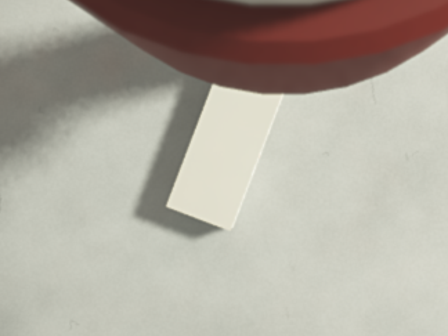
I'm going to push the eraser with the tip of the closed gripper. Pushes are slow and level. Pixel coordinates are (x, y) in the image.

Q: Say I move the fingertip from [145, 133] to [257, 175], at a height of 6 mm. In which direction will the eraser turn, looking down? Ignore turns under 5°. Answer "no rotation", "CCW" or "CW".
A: CCW

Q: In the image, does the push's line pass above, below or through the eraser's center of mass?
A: Below it

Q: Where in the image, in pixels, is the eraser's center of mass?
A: [230, 138]

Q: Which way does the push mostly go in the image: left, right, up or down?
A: right
